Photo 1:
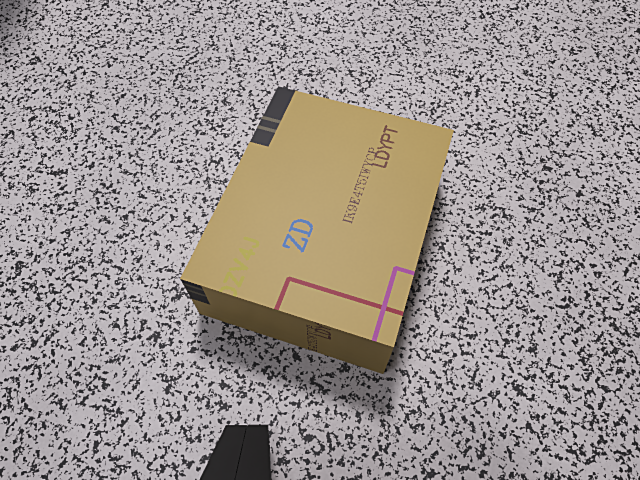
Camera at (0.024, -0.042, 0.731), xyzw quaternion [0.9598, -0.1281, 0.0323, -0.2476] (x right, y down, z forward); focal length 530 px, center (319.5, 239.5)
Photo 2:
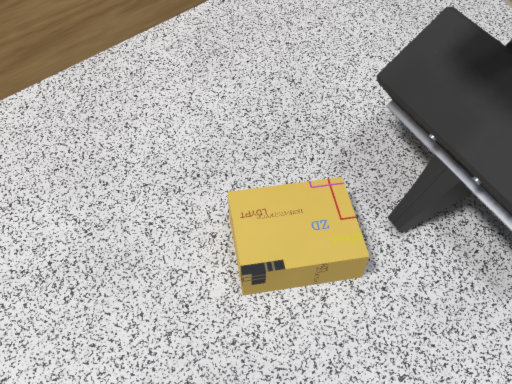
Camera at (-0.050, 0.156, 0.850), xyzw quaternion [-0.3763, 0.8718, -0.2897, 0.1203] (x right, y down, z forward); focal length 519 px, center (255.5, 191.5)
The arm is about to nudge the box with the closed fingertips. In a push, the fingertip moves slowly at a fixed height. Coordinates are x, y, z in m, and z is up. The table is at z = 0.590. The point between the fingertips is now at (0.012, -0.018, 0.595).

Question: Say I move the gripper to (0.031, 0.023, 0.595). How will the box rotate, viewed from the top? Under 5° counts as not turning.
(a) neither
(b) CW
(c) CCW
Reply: b
